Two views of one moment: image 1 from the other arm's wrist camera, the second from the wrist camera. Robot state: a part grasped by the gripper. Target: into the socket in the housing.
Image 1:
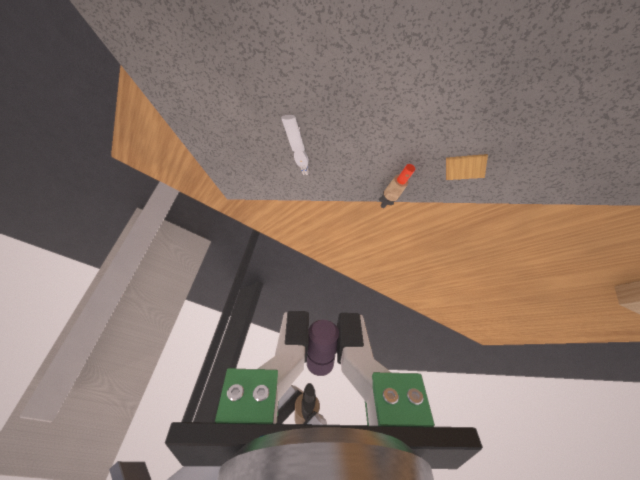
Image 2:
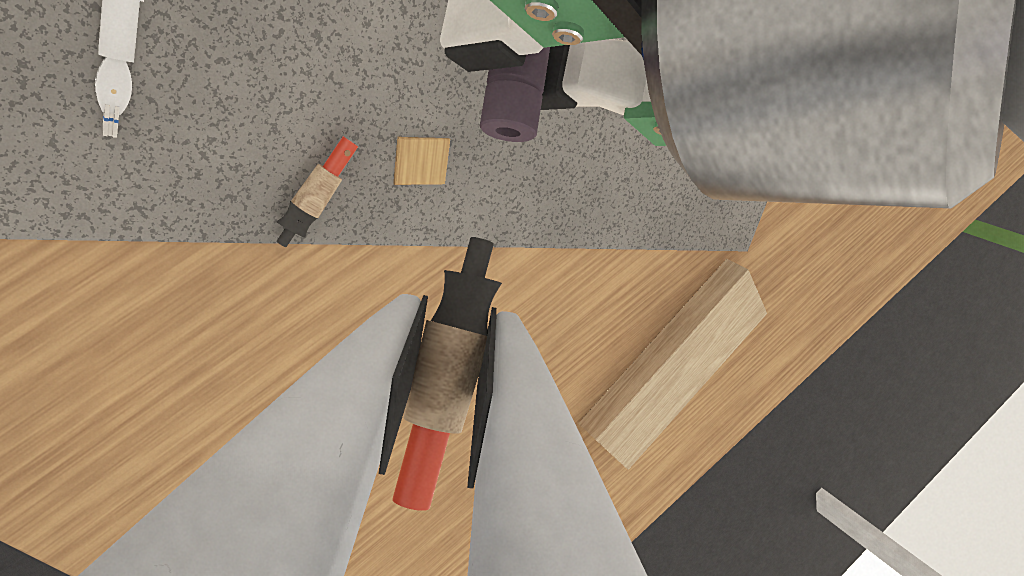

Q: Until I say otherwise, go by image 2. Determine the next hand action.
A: Tilt the part's rear end 6° to the right and 2° toward the viewer, pivoting on its tip. Move the part 1.8 mm to the right and 2.6 mm away from the viewer. Then guide it straight in.
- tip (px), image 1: [310, 391]
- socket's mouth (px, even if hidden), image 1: [320, 363]
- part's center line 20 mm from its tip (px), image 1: [307, 406]
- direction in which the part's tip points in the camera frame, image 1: [0.10, -0.73, -0.67]
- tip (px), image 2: [482, 240]
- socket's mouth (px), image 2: [507, 132]
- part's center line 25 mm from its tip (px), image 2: [450, 358]
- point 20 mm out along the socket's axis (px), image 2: [493, 223]
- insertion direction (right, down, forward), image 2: [0.15, -0.98, 0.11]
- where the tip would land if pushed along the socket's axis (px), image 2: [500, 126]
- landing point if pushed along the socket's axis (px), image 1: [313, 363]

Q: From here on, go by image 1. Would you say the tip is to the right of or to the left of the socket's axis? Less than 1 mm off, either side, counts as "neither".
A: left

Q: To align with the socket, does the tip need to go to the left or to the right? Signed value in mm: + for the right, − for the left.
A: 3.1
